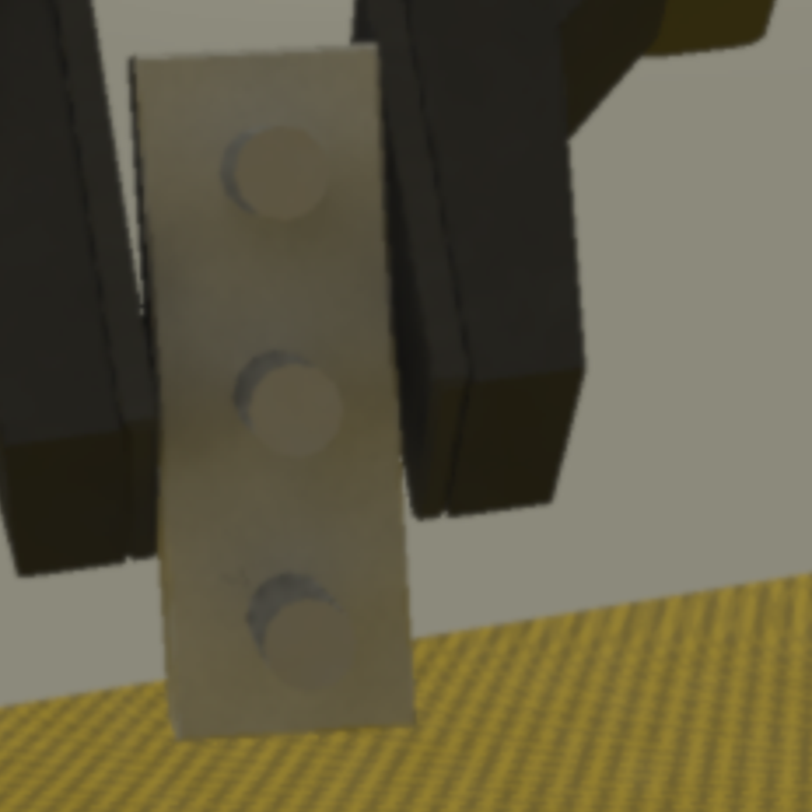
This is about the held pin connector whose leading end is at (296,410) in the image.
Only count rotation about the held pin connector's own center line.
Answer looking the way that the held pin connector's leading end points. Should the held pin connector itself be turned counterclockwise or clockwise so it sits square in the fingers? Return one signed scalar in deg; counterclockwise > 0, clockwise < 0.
-4

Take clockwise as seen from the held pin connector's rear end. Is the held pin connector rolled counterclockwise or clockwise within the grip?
counterclockwise

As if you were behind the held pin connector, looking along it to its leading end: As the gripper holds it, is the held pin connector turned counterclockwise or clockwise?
counterclockwise
